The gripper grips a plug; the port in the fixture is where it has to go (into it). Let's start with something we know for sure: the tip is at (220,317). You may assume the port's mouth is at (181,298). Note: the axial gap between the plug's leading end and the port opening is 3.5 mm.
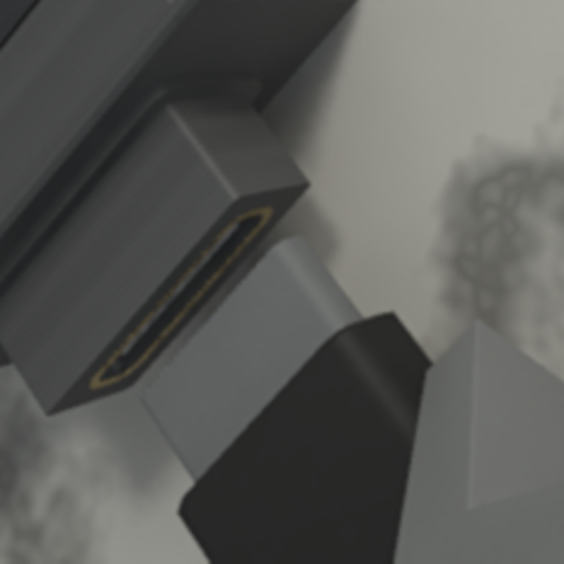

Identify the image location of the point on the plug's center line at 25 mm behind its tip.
(381,545)
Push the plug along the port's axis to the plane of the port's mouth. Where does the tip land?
(199,287)
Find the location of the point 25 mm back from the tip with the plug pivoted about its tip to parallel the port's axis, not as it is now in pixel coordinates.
(381,545)
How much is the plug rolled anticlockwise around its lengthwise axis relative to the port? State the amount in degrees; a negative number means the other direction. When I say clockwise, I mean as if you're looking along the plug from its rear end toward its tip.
0
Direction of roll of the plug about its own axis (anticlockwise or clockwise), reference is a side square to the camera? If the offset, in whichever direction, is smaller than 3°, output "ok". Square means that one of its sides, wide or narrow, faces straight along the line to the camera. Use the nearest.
Anticlockwise
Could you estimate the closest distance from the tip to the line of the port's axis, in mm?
2.0 mm
